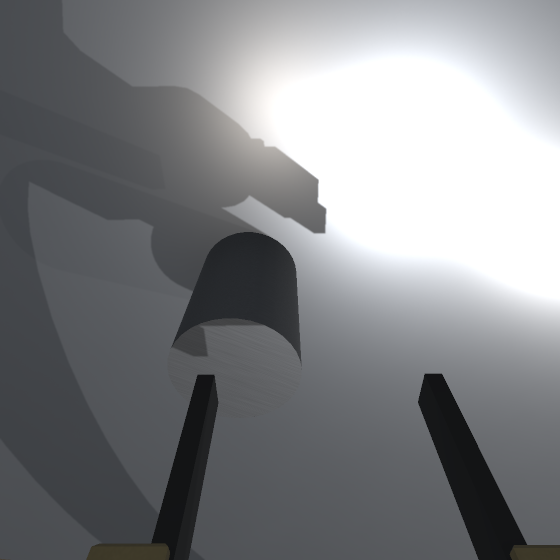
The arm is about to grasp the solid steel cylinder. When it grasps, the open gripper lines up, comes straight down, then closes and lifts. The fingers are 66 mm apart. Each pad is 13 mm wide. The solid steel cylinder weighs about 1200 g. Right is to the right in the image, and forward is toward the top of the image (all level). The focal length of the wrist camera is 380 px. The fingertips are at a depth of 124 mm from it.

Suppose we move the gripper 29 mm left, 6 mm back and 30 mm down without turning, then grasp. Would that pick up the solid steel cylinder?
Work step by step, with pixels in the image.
Open fingertips: [157, 341] and [322, 340]
Their height above the table: 63 mm
Way in: clear.
The fingers overlap it by 12 mm from their tips.
Width at the pads: 50 mm
Once gripped, the pads press on it head-on.
Weight: about 1200 g
Center of mass: [243, 314], 5 mm horizontally from the middle of where it's gripped
The pads can hold that.
Answer: Yes

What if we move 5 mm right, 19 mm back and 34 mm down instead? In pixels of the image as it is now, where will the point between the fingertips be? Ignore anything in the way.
[321, 359]

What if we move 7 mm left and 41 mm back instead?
[294, 464]
